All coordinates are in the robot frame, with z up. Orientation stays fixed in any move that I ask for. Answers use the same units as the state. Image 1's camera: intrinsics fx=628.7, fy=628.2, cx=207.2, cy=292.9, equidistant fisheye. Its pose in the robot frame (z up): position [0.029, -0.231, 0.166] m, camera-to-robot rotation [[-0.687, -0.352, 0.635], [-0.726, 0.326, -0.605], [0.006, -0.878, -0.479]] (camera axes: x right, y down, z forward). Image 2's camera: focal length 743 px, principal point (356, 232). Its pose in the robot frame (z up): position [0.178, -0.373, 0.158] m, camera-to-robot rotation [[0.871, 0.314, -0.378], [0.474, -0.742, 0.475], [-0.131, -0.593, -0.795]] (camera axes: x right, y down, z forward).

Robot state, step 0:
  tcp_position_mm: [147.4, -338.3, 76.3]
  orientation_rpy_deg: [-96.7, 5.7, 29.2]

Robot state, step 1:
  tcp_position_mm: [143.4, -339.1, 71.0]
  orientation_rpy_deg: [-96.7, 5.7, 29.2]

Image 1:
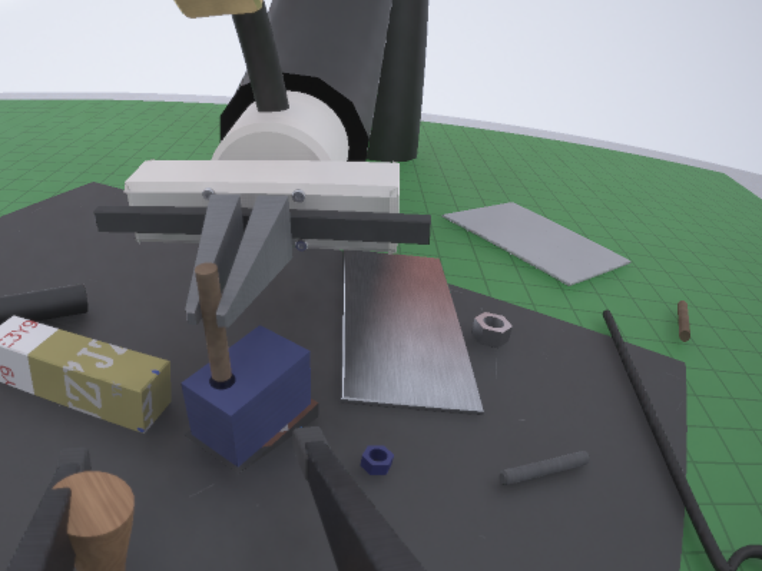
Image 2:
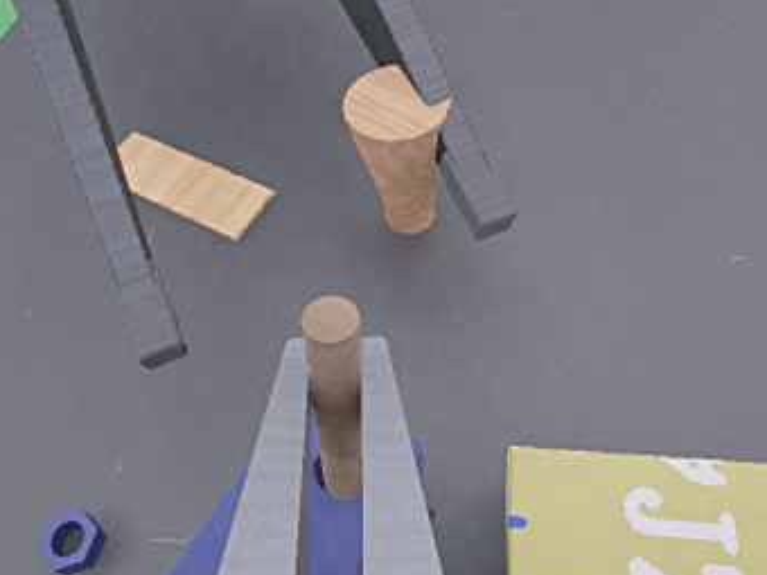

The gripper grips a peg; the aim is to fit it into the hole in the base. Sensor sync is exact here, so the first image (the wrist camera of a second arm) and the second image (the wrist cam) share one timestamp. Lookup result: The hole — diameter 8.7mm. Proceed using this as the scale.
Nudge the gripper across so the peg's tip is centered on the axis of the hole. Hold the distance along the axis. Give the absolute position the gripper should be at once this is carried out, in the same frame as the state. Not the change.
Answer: [141.7, -337.7, 70.7]
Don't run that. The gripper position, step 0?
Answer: [147.4, -338.3, 76.3]
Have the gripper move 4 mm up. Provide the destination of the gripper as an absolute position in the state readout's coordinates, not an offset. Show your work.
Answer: Now at [143.4, -339.1, 71.0]
Move by [0.0, 0.0, 4.0]
x: 143.4 + 0.0 = 143.4
y: -339.1 + 0.0 = -339.1
z: 71.0 + 4.0 = 75.0
Answer: [143.4, -339.1, 75.0]
